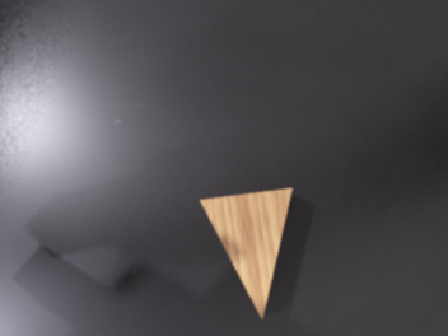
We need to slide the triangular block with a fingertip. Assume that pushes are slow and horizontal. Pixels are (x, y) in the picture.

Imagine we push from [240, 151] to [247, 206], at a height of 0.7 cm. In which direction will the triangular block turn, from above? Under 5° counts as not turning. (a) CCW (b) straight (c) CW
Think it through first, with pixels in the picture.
In the picture, it goes mostly down.
The center of mass is at [252, 236].
The push's line passes through the center of mass.
Pushing down, through the center of mass, slides it with almost no turn.
Answer: b
